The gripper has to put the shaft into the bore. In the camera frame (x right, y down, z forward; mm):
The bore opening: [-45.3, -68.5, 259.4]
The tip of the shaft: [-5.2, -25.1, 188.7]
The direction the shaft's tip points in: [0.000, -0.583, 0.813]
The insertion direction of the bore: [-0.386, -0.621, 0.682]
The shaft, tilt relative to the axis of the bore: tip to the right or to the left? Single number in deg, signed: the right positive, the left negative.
23

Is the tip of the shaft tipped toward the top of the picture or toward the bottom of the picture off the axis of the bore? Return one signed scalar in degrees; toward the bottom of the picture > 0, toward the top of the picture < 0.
7

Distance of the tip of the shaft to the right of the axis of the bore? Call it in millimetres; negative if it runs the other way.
5.5

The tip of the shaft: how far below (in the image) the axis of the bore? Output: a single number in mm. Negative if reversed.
-15.5
